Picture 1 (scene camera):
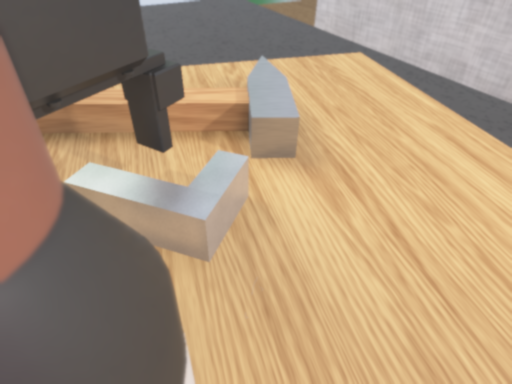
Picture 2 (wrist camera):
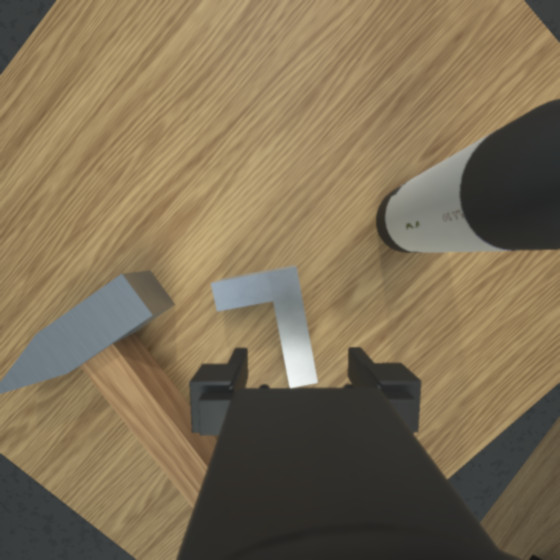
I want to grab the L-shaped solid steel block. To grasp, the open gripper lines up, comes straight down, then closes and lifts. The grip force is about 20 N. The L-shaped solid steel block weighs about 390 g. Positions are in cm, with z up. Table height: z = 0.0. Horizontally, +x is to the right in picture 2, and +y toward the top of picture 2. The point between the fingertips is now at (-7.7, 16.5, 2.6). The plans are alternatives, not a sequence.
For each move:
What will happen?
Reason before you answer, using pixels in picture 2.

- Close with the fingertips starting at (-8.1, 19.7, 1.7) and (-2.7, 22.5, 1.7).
Open fingertips: (291, 307) and (377, 263)
Their height above the table: 1.7 cm
Way in: a finger hits the bottle at (533, 204).
Answer: A finger hits the bottle on the way in.

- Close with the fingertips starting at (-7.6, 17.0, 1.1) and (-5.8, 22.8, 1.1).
Open fingertips: (297, 344) and (326, 258)
Their height above the table: 1.1 cm
Way in: a finger hits the L-shaped solid steel block at (285, 352).
Answer: A finger hits the L-shaped solid steel block on the way in.

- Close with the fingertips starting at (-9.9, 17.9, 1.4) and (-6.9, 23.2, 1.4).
Open fingertips: (262, 332) and (309, 252)
Their height above the table: 1.4 cm
Way in: clear.
The fingers overlap it by 1.3 cm from their tips.
Width at the pads: 3.9 cm
Once gripped, the pads press on it about 20° from head-on.
Weight: about 390 g
Center of mass: (277, 311), 1.2 cm horizontally from the middle of where it's gripped
The pads can hold that.
Answer: It's held firmly, and lifts cleanly.

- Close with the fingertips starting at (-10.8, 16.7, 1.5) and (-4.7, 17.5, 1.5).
Open fingertips: (250, 350) and (342, 340)
Their height above the table: 1.5 cm
Way in: clear.
The fingers overlap it by 1.2 cm from their tips.
Width at the pads: 1.7 cm
Once gripped, the pads press on it head-on.
Weight: about 390 g
Center of mass: (277, 311), 2.6 cm horizontally from the middle of where it's gripped
The pads can hold that.
Answer: It's held firmly, and lifts cleanly.

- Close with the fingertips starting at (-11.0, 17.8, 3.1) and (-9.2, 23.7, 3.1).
Open fingertips: (242, 344) and (272, 244)
Their height above the table: 3.1 cm
Way in: clear.
Between the pads: nothing. They close 0.4 cm short of it.
Answer: The fingers miss it, and close on air.

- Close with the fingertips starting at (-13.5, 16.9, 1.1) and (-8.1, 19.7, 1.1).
Open fingertips: (210, 345) and (289, 305)
Their height above the table: 1.1 cm
Way in: a finger hits the L-shaped solid steel block at (299, 322).
Answer: A finger hits the L-shaped solid steel block on the way in.
